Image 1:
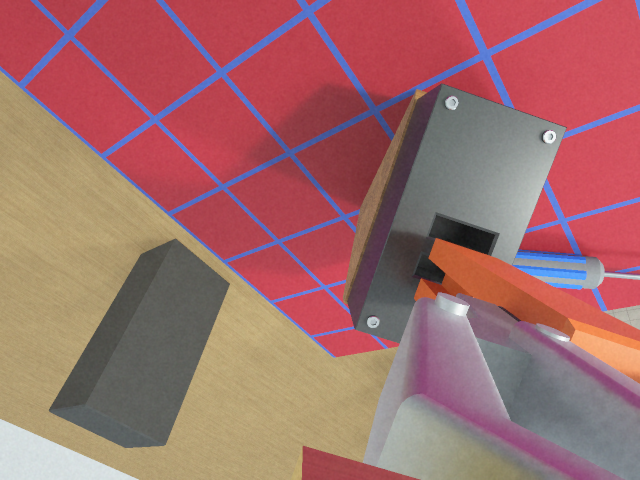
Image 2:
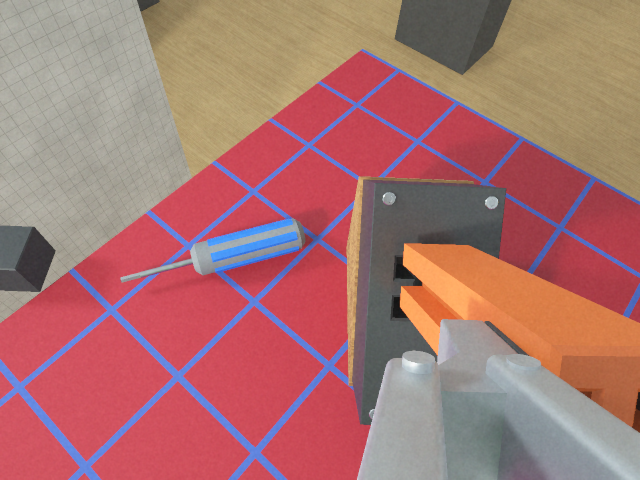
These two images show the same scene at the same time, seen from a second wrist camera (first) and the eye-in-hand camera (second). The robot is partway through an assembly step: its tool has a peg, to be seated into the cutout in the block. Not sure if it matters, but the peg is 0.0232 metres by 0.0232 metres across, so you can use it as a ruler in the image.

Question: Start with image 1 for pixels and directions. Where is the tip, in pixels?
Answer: [454, 277]

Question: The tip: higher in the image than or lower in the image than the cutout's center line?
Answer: lower

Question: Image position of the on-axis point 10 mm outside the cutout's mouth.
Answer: [464, 260]

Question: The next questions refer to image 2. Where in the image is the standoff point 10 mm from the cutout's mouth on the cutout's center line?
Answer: [433, 297]

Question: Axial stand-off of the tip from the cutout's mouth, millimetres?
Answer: 7.0 mm

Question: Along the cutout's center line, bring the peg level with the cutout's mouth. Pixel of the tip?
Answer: [427, 270]

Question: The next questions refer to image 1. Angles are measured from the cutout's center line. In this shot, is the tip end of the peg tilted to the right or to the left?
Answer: It's tilted to the right.

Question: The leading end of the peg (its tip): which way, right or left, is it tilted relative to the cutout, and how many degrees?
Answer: Right, 3°

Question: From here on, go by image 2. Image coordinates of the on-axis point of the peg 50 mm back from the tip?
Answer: [493, 322]

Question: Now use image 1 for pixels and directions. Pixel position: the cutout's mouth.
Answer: [455, 255]

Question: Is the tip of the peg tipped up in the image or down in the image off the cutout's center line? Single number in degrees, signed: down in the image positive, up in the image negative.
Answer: 1

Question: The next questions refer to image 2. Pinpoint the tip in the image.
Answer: [432, 275]

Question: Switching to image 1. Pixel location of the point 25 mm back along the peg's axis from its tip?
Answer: [475, 295]

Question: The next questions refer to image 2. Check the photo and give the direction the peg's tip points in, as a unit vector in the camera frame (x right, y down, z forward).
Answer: [-0.07, -0.16, 0.98]

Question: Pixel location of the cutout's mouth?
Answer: [426, 289]

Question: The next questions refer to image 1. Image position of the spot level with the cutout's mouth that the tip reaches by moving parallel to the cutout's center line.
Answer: [448, 273]

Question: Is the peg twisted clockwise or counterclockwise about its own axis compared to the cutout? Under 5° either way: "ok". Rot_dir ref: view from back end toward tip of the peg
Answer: ok

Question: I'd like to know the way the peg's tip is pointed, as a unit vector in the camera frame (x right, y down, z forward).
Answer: [0.03, -0.14, 0.99]

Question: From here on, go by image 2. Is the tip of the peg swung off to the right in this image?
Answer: No.
